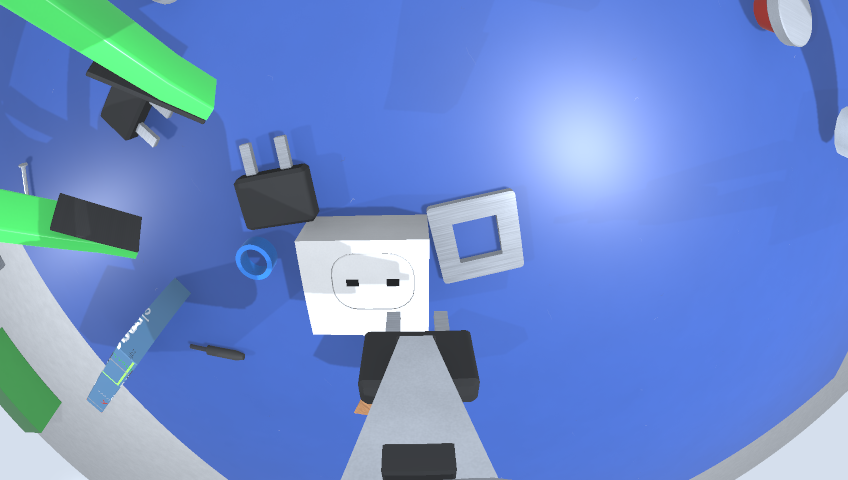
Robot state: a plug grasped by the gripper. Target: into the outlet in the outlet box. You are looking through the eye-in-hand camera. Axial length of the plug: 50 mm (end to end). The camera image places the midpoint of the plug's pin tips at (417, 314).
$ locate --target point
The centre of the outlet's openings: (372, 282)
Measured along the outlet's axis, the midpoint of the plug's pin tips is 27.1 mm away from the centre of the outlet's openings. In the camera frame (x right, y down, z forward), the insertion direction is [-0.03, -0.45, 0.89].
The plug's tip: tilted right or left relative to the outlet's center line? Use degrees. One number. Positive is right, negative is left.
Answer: 0
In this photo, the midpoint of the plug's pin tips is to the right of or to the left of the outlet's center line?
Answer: right
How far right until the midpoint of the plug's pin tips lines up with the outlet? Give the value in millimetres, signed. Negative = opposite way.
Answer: -23.5
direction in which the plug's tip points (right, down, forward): [-0.03, -0.44, 0.90]
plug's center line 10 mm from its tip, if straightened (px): (417, 327)
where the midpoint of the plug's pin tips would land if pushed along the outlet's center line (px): (416, 283)
